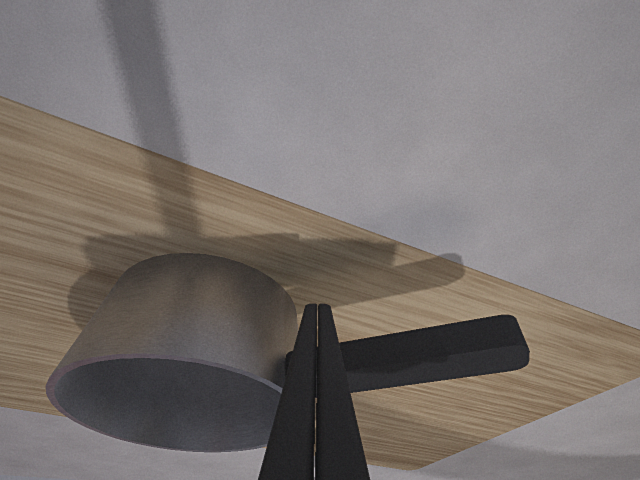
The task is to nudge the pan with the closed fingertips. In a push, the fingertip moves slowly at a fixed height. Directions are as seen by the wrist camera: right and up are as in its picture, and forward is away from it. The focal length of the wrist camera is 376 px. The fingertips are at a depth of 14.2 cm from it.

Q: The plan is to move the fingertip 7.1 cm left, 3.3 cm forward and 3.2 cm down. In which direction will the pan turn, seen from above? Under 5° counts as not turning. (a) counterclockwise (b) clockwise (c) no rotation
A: a

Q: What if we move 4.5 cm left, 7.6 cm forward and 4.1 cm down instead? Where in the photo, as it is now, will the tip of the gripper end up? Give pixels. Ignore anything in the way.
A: [240, 354]

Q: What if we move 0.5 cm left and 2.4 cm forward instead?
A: [305, 297]

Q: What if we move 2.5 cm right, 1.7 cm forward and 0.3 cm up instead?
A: [377, 292]
